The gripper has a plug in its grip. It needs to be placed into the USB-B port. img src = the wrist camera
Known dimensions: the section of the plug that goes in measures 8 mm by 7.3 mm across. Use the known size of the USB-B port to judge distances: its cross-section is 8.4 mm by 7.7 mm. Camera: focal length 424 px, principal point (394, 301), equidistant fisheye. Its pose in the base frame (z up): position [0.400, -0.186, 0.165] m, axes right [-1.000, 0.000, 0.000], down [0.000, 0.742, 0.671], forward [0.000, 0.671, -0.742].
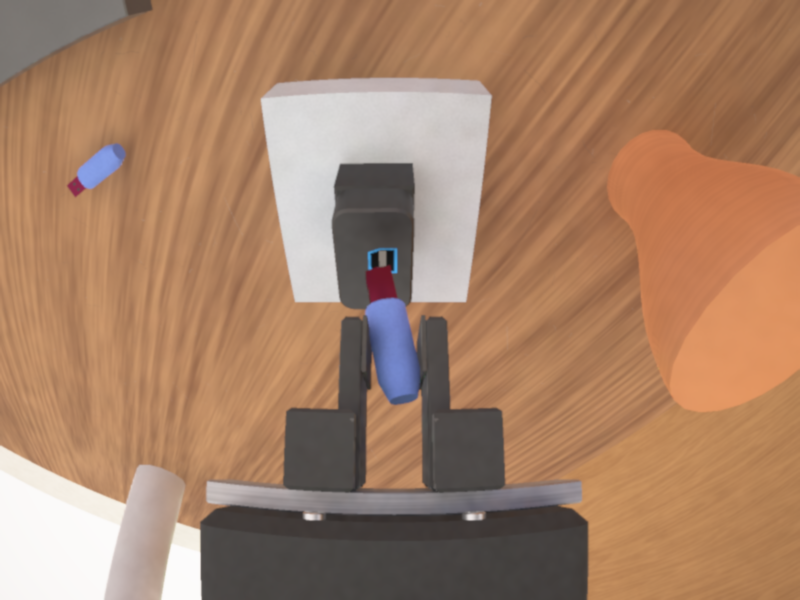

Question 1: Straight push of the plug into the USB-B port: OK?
Not yet. Tilt the plug's tail end 12° left and 18° toward the camera, pivoting on its leading end. Shift the plug 1.3 mm right and 2.2 mm away from the camera. Then slide it straight in.
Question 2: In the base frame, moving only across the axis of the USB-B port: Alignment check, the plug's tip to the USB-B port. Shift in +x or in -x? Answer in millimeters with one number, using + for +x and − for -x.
-1.2
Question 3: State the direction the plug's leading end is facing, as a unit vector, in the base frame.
[0.19, -0.31, -0.93]
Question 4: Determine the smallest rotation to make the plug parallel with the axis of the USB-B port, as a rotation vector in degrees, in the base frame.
[18, 11, 0]
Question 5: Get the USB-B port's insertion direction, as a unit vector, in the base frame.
[0.00, 0.00, -1.00]
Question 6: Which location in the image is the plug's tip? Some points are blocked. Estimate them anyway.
(377, 274)
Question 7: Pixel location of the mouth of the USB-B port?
(382, 260)
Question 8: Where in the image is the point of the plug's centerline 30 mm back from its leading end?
(397, 368)
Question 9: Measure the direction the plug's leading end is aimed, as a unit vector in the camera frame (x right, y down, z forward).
[-0.19, -0.85, 0.49]
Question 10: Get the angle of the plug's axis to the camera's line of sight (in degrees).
57°
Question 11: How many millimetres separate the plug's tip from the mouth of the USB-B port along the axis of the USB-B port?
9.7 mm
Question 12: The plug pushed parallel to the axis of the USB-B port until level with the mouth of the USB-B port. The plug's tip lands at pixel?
(378, 255)
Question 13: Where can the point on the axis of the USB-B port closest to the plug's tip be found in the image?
(381, 280)
